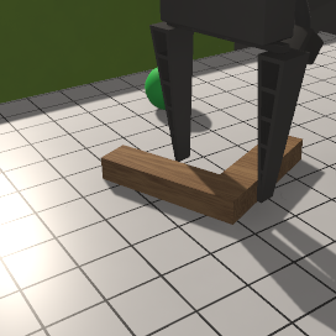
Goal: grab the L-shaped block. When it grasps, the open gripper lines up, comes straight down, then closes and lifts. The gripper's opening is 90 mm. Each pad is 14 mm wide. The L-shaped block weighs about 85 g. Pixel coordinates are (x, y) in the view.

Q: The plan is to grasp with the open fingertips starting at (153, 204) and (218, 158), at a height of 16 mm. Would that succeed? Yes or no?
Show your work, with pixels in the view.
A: Way in: clear.
The fingers overlap it by 5 mm from their tips.
Width at the pads: 29 mm
Once gripped, the pads press on it head-on.
Weight: about 85 g
Center of mass: (212, 174), 27 mm horizontally from the middle of where it's gripped
The pads can hold that.
Answer: Yes
